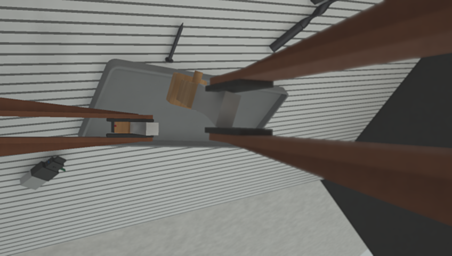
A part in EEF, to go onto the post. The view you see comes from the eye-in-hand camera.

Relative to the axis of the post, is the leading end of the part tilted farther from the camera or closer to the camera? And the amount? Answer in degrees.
14° farther
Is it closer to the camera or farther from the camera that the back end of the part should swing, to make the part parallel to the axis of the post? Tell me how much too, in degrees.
14° farther
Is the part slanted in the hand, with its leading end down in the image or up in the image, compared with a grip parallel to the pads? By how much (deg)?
9° up
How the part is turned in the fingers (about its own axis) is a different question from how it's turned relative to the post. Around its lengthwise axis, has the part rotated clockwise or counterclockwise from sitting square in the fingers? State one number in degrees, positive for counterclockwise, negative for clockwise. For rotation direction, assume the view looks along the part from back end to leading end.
-14
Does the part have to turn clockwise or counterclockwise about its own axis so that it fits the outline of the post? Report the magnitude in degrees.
13° counterclockwise
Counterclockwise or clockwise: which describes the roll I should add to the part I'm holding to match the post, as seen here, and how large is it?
Counterclockwise, 13°.
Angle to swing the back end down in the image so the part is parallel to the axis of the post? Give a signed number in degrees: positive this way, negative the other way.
-7
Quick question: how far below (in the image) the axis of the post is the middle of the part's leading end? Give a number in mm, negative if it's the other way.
-20.0
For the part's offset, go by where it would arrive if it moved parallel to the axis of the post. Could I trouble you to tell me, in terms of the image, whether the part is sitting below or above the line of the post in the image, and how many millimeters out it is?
Above, 20.0 mm
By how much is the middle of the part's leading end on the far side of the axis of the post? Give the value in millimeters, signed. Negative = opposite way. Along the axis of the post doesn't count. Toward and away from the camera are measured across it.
+17.0
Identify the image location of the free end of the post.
(152, 128)
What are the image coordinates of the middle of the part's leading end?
(183, 90)
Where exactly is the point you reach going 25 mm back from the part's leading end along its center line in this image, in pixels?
(192, 94)
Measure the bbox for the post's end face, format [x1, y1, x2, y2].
[146, 122, 158, 135]
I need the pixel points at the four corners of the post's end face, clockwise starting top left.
(146, 122), (158, 122), (158, 135), (146, 135)
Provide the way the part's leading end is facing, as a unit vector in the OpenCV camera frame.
[-0.27, -0.16, 0.95]
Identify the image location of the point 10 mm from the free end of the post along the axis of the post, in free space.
(158, 129)
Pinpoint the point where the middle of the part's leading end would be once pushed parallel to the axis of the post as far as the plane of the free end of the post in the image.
(180, 90)
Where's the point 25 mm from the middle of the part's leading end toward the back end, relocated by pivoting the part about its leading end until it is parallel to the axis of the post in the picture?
(204, 87)
